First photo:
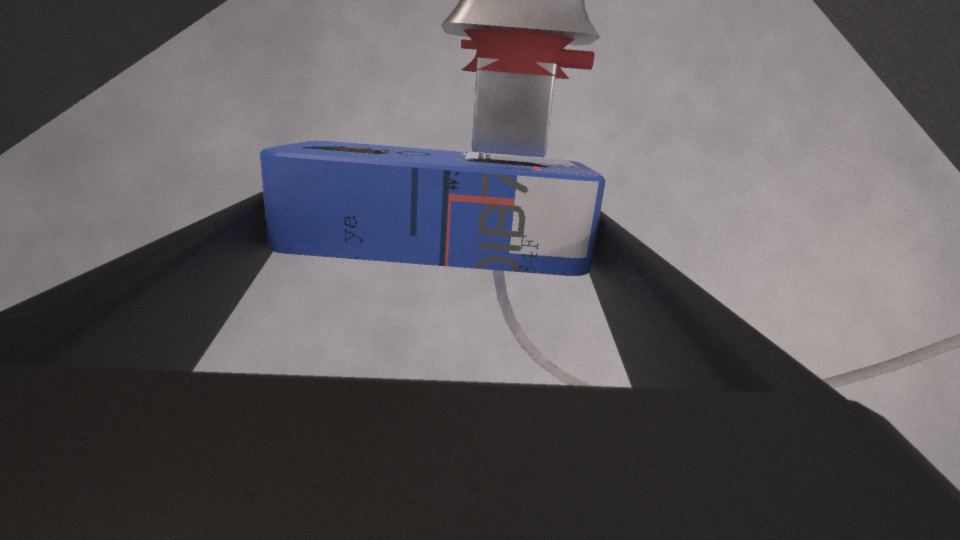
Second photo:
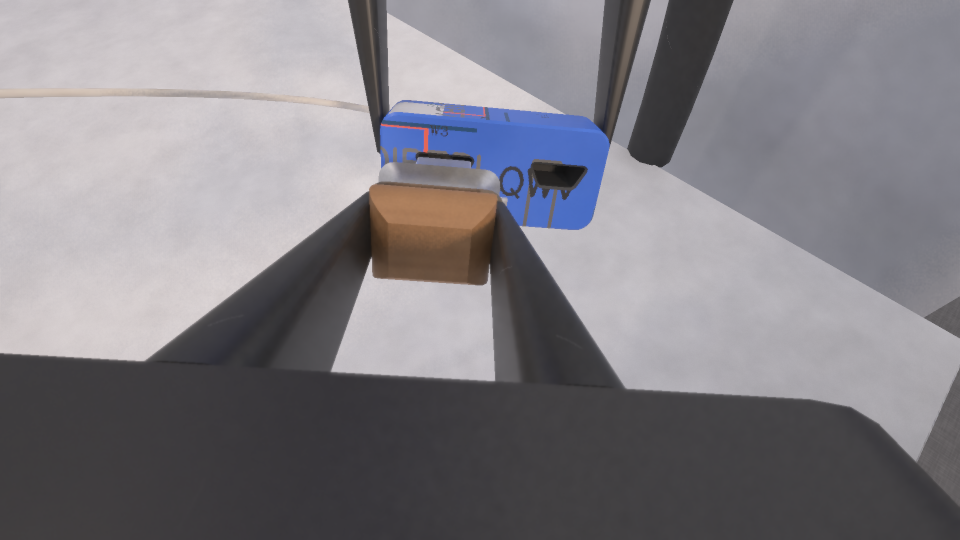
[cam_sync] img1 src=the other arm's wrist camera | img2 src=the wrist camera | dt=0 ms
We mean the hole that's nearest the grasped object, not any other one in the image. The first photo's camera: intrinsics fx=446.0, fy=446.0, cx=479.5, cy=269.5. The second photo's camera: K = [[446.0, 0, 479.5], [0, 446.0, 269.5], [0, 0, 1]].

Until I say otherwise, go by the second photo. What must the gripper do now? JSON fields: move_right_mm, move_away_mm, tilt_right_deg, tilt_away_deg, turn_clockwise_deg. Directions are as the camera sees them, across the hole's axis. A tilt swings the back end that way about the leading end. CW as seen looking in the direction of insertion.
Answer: {"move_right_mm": 0.0, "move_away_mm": 0.1, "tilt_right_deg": 0, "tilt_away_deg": 0, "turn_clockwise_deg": 0}

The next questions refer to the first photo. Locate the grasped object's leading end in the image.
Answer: (507, 153)

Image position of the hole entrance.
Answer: (507, 162)

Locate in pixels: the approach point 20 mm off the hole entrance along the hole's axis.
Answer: (513, 89)

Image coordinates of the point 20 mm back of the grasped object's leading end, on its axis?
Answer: (514, 79)

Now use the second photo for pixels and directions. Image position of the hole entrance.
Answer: (444, 167)

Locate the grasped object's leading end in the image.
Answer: (444, 169)

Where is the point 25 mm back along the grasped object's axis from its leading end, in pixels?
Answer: (440, 190)

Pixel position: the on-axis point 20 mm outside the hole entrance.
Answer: (441, 183)

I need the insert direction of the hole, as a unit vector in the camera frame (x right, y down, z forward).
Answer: [-0.01, -0.51, 0.86]

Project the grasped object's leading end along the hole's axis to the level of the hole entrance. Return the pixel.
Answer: (444, 167)

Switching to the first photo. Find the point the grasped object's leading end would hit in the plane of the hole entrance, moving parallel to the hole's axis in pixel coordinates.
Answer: (507, 162)

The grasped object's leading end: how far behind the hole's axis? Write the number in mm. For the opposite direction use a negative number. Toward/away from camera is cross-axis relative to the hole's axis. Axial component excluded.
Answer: -0.1
